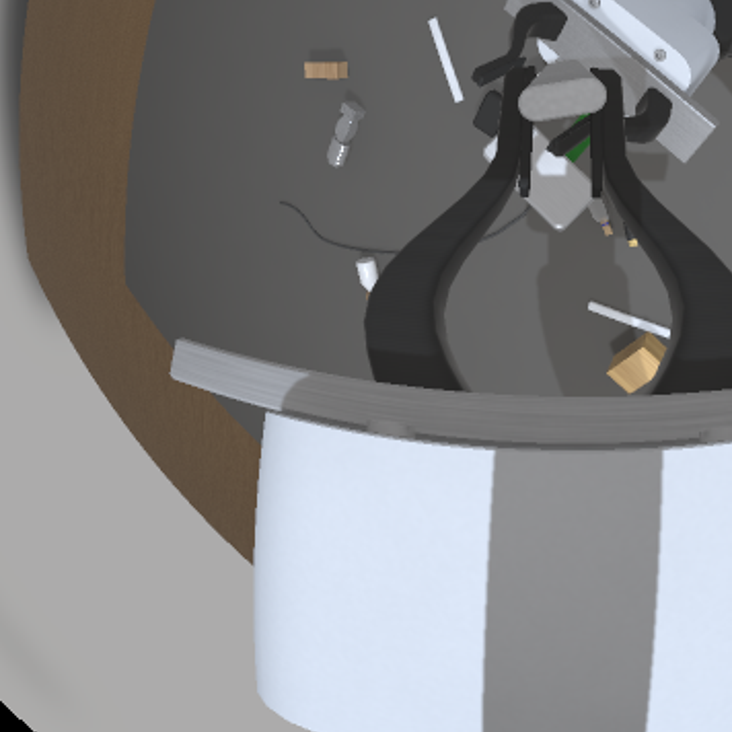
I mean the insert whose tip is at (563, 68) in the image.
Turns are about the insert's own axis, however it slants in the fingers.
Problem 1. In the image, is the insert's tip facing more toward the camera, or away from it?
Away

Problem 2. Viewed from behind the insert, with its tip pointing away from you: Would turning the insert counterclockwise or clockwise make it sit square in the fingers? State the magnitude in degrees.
Clockwise, 10°

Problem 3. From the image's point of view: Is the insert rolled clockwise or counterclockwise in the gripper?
Counterclockwise

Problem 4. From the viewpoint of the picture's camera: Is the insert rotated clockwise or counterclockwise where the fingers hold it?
Counterclockwise
